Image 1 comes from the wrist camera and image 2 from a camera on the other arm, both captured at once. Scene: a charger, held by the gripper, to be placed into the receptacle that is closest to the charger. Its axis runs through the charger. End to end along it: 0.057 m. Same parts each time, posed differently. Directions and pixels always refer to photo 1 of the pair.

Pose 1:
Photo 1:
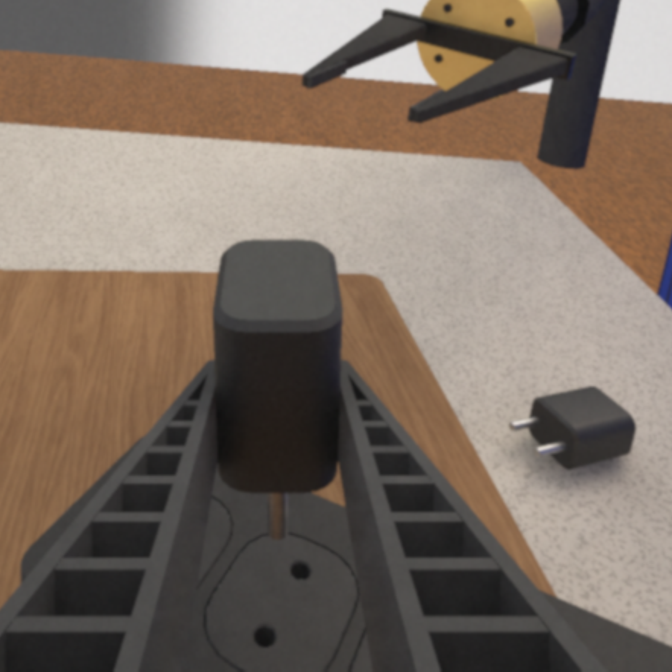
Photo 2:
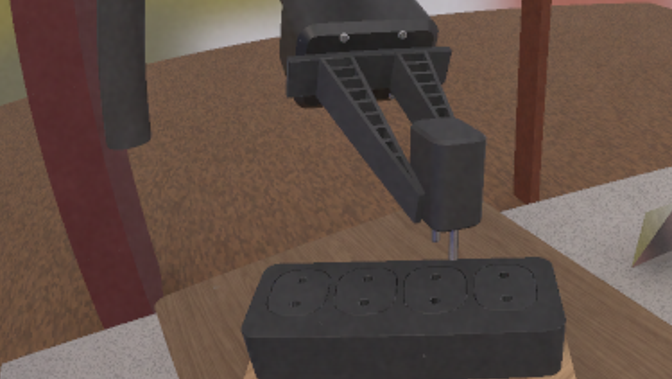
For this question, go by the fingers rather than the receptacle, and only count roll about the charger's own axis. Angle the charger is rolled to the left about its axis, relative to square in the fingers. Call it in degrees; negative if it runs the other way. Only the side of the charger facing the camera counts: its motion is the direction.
0
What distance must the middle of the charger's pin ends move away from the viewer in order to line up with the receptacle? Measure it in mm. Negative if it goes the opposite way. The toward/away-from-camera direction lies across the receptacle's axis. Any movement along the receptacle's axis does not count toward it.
-5
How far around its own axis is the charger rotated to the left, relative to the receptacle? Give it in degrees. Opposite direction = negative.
-26
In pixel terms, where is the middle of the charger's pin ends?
(277, 497)

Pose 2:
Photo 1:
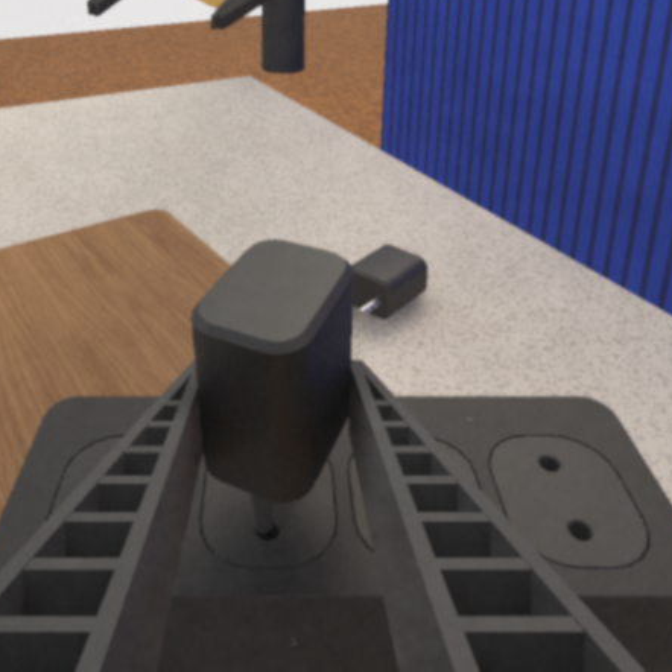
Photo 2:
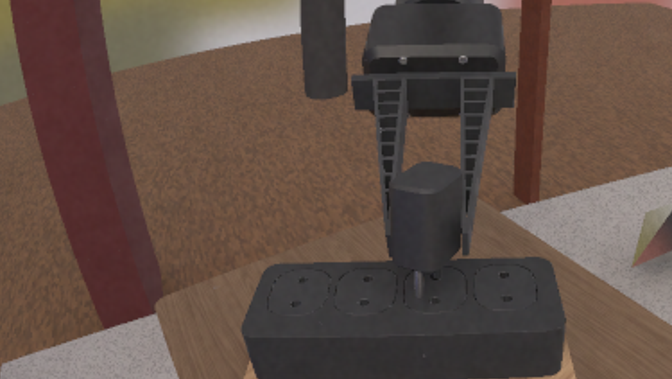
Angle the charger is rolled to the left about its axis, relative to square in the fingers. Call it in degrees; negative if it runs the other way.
26
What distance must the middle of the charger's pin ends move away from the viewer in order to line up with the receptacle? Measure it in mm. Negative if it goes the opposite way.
0
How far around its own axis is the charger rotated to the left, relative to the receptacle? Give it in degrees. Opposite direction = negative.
26
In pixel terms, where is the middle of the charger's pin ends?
(282, 491)

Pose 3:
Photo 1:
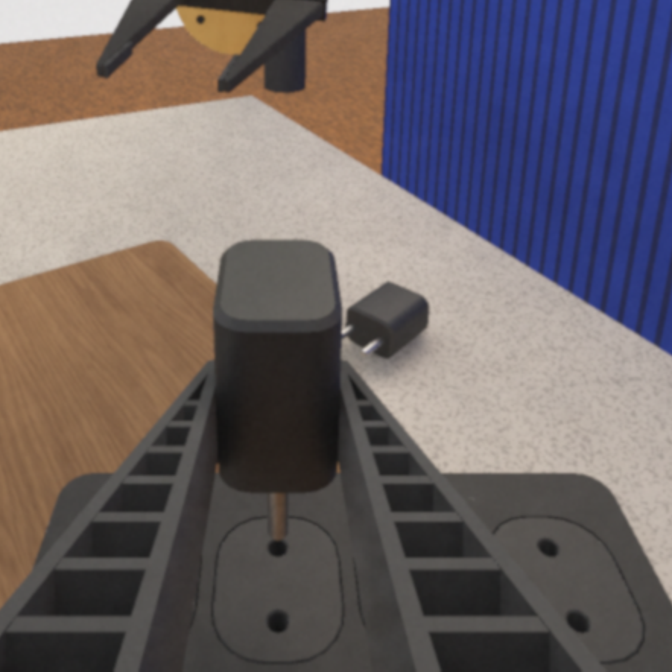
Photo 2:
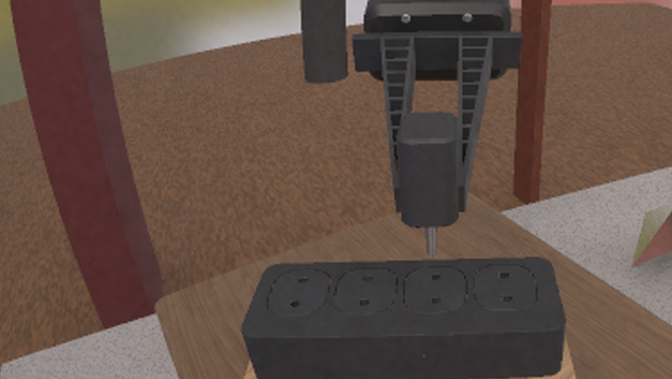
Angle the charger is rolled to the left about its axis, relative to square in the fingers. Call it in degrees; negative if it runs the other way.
0
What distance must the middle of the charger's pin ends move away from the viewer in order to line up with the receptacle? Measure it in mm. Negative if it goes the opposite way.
0
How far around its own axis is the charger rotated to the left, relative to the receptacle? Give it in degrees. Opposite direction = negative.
0
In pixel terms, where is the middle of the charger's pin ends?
(277, 497)

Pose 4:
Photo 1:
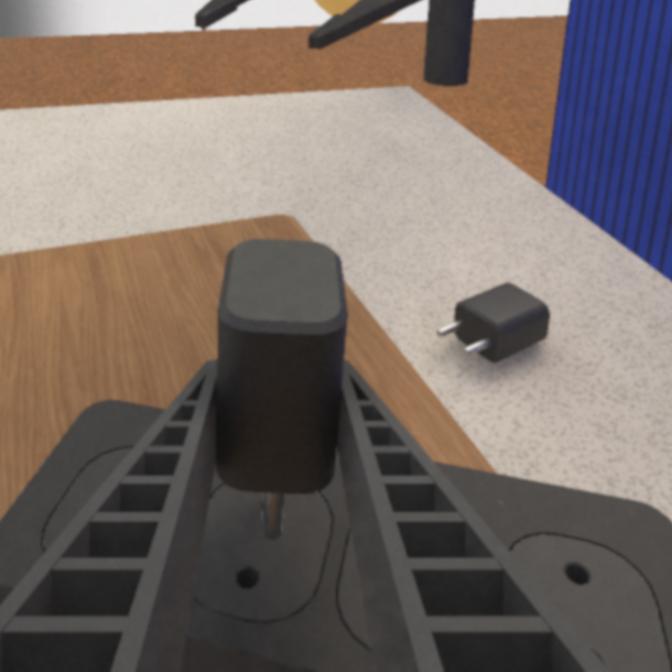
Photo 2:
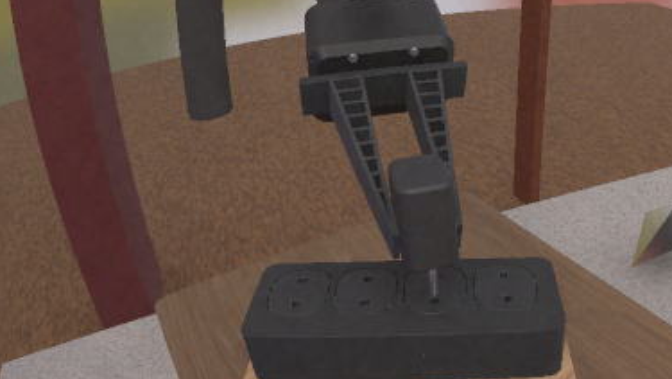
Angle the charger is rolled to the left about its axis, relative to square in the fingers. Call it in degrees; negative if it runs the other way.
1
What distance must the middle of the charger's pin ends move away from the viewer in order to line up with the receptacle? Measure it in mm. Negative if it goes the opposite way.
-4
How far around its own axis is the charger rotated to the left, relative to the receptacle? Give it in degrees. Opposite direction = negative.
-14
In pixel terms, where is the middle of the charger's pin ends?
(273, 496)

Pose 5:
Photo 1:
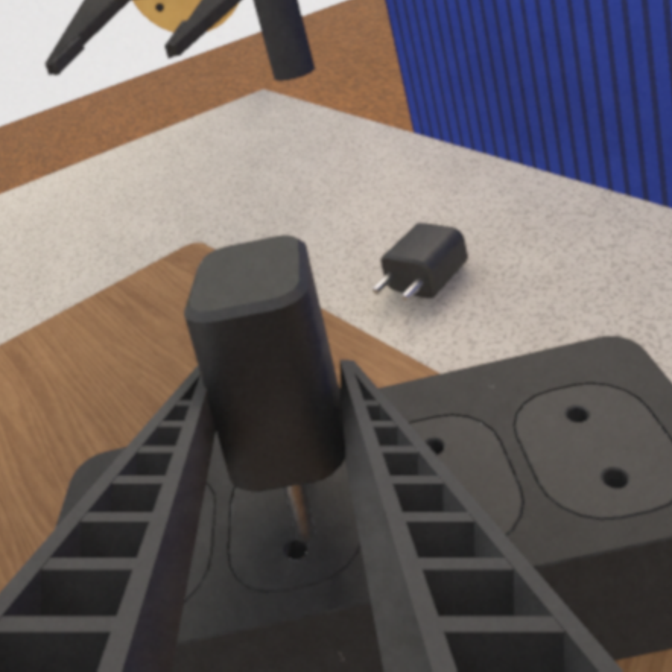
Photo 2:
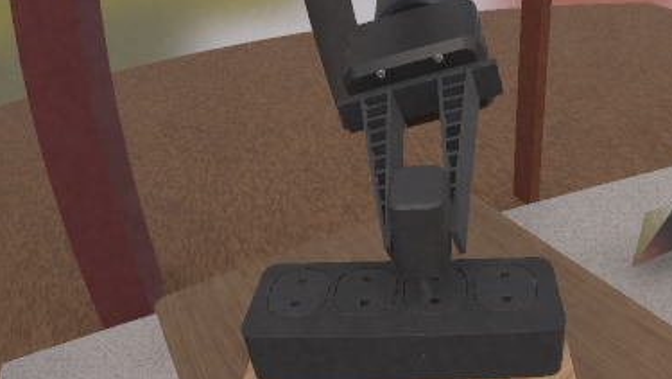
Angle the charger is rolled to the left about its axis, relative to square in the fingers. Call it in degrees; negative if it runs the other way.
1
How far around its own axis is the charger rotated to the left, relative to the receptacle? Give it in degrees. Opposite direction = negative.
1
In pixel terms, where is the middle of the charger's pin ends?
(305, 502)

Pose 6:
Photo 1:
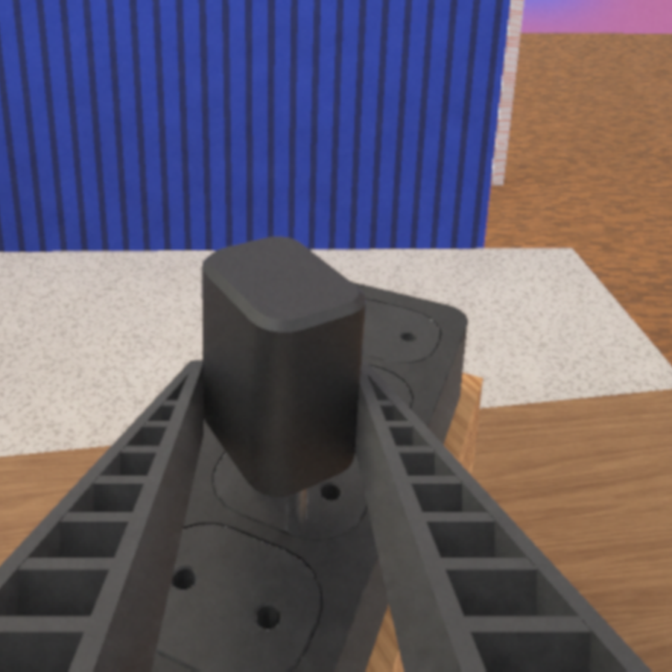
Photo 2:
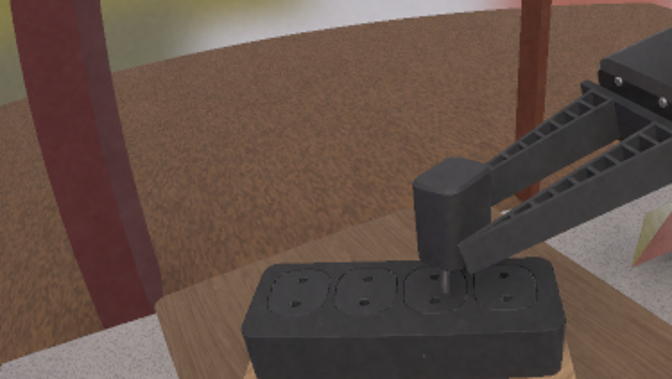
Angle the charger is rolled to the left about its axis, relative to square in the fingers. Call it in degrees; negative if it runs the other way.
-31
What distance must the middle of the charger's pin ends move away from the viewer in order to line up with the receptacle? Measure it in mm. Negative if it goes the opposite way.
10
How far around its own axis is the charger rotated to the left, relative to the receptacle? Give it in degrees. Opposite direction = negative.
34
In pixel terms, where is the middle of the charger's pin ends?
(273, 498)
